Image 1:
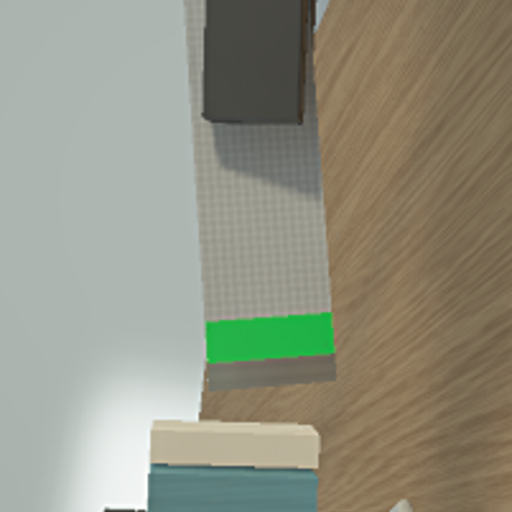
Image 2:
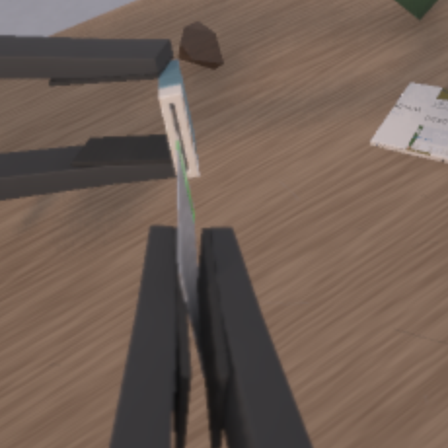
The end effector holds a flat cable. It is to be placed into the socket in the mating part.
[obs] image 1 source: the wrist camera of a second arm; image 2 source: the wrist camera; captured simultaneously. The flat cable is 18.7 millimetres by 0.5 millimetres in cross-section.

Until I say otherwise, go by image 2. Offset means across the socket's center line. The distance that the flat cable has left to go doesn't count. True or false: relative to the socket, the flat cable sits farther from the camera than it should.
True

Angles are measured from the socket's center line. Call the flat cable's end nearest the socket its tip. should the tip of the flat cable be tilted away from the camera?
no

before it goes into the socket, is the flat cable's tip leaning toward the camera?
no

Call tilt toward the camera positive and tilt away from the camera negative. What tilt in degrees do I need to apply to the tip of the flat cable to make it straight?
+7°

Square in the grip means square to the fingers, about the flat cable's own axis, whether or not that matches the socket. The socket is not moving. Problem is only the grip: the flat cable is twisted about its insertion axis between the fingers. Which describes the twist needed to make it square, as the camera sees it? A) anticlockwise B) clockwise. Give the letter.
B

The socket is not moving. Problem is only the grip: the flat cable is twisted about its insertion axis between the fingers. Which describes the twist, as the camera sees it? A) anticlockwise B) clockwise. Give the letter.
A

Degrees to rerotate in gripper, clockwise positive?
+15°
